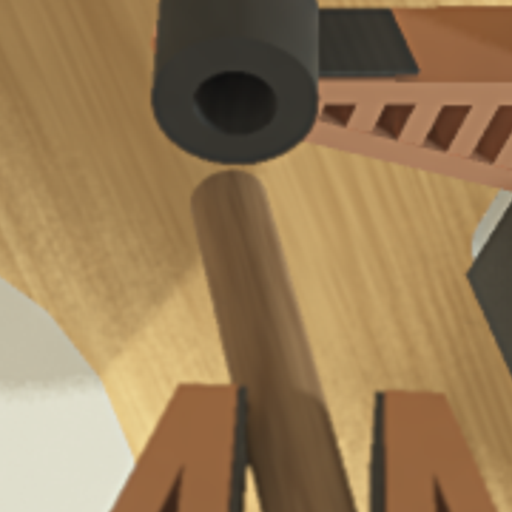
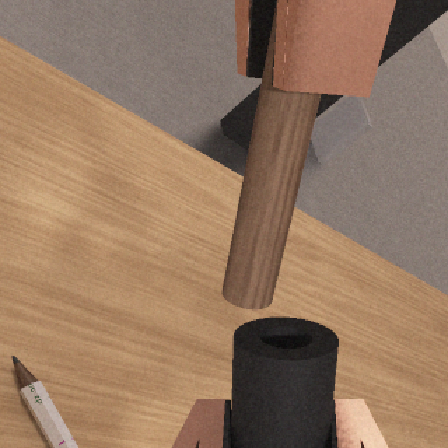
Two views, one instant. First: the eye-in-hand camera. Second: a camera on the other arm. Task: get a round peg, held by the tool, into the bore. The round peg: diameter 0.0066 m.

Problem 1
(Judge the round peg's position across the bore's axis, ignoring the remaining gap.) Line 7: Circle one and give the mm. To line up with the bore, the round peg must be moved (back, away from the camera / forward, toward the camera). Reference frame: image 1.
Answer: Forward, toward the camera, 5.5 mm
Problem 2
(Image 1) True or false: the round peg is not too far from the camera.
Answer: False
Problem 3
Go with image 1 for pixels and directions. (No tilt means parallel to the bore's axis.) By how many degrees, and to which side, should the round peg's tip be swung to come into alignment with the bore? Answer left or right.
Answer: 10 degrees, right
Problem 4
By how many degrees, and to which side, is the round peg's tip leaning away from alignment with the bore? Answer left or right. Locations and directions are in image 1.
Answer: 10 degrees, left
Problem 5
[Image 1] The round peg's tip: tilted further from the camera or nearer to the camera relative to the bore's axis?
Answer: further
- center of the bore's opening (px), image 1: (235, 103)
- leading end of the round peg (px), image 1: (228, 201)
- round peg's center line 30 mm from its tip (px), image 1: (295, 459)
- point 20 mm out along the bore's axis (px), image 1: (229, 279)
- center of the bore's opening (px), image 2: (286, 337)
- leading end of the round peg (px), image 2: (247, 295)
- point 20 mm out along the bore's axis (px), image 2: (295, 186)
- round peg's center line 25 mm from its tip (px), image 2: (289, 99)
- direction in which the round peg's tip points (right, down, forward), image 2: [-0.21, 0.77, 0.61]
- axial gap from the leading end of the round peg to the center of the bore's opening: 6.0 mm
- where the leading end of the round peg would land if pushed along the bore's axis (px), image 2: (245, 338)
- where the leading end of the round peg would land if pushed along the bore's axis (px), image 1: (230, 152)
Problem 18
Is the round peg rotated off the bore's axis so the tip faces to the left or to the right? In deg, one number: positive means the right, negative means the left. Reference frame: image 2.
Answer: -9
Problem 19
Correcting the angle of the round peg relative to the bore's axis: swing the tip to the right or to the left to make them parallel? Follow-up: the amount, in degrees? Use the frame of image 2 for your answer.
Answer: right, 9°
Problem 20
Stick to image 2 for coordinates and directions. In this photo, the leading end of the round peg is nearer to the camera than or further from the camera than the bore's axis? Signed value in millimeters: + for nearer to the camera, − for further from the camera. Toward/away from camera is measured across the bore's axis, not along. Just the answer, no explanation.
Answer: 1.1
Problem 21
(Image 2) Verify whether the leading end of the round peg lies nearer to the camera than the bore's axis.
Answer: yes
